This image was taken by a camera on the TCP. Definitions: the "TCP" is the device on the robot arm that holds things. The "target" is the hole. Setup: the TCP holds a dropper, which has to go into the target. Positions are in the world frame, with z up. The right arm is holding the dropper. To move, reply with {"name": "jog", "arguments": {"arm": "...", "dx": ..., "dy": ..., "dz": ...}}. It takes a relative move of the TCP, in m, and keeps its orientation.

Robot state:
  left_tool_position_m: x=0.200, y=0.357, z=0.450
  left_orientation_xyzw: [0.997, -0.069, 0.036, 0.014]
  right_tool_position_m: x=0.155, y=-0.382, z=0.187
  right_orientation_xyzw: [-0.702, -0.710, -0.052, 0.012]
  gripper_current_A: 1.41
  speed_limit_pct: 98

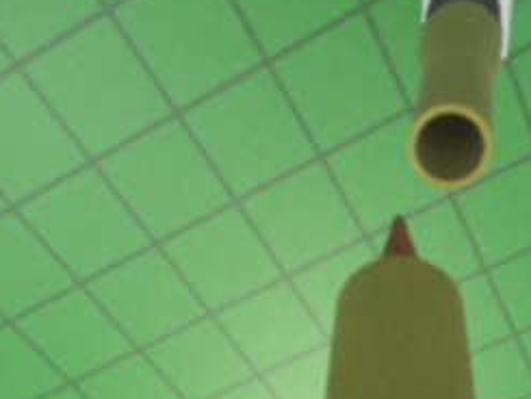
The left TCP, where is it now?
x=0.200, y=0.357, z=0.450

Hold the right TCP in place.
{"name": "jog", "arguments": {"arm": "right", "dx": 0.000, "dy": 0.000, "dz": 0.000}}
